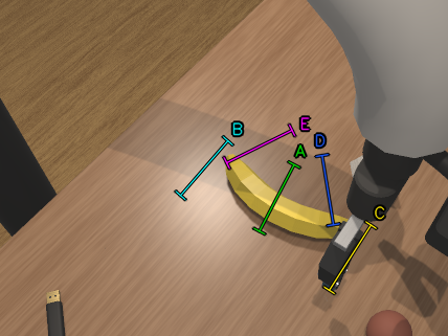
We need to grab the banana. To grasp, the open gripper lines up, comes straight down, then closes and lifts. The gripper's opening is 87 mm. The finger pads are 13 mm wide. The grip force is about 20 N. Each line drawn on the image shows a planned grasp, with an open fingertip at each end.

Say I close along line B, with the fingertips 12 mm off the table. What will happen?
The fingers miss it, and close on air.
